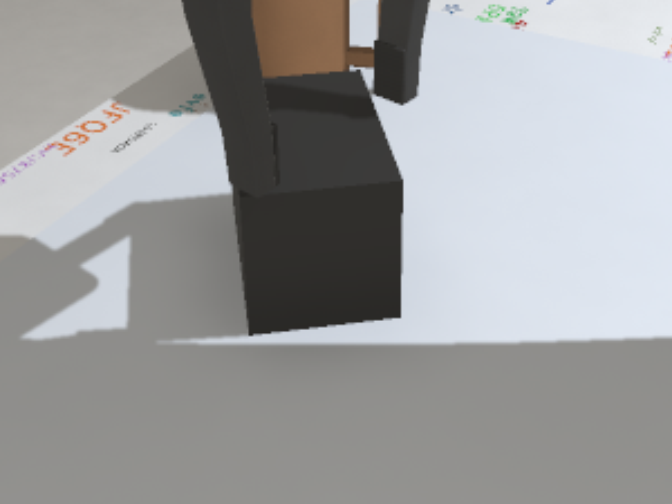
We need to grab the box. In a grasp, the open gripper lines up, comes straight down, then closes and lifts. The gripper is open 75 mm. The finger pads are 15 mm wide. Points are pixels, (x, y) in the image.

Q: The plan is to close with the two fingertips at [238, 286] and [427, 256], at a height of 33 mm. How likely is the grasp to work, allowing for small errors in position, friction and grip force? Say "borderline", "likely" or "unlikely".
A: borderline
